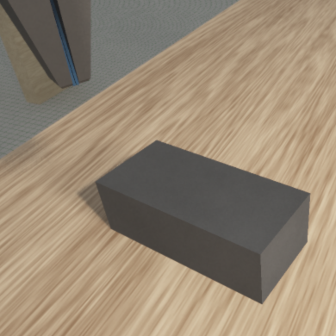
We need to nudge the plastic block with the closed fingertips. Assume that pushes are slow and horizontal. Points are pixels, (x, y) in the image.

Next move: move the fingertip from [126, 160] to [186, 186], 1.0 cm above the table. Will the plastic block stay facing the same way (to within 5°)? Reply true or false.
false
